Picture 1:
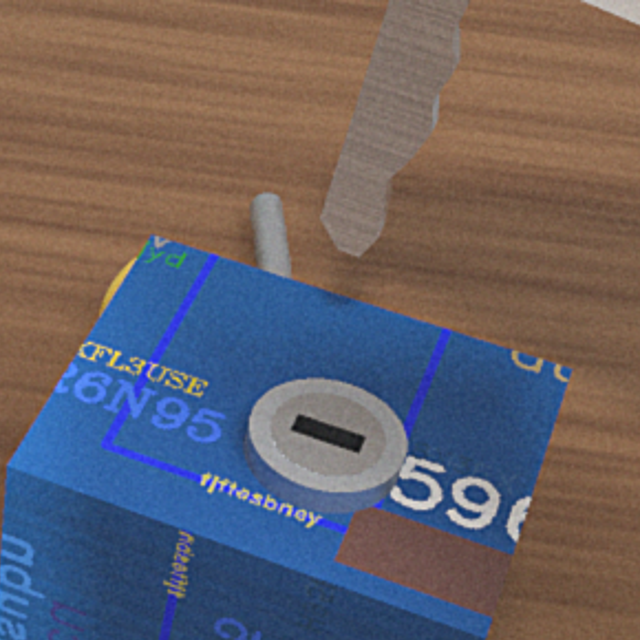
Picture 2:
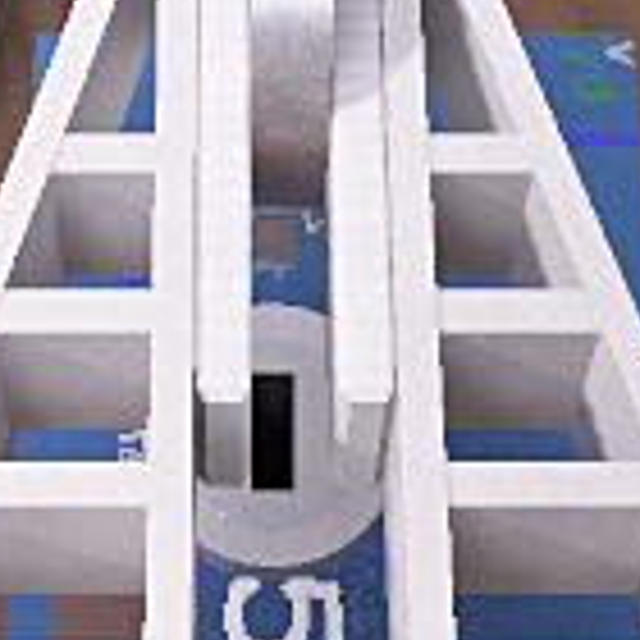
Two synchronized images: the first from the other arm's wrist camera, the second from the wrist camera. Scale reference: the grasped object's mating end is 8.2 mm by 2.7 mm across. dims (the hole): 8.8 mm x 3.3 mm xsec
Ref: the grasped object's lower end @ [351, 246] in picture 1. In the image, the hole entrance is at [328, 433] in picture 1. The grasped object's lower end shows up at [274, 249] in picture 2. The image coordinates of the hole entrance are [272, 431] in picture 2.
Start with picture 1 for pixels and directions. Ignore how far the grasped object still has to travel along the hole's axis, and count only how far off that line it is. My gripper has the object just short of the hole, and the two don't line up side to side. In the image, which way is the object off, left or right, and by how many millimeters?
Left, 3 mm
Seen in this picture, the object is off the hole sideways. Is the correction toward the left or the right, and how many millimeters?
Toward the right, 3 mm
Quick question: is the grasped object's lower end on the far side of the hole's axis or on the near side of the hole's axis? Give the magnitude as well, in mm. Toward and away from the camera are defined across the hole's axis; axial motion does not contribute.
0 mm
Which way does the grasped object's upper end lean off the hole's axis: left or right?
right
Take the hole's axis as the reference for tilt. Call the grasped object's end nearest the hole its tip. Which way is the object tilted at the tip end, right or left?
Left
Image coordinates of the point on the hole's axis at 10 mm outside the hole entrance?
[346, 373]
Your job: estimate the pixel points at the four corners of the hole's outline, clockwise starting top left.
[297, 413], [366, 436], [359, 454], [289, 430]
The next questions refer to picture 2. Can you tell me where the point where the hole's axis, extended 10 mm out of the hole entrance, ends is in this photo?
[274, 387]
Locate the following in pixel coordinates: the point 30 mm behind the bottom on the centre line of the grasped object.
[281, 71]
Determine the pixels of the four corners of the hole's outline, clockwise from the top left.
[250, 372], [294, 372], [295, 492], [250, 492]
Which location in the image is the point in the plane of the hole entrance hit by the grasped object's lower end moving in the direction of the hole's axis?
[269, 385]
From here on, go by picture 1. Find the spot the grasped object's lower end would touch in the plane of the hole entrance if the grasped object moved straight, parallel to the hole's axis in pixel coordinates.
[300, 425]
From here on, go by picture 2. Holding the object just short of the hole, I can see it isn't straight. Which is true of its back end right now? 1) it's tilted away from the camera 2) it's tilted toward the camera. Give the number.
2
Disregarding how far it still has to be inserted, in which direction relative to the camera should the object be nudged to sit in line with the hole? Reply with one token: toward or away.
toward
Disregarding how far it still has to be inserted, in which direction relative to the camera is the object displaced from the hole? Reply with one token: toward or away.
away
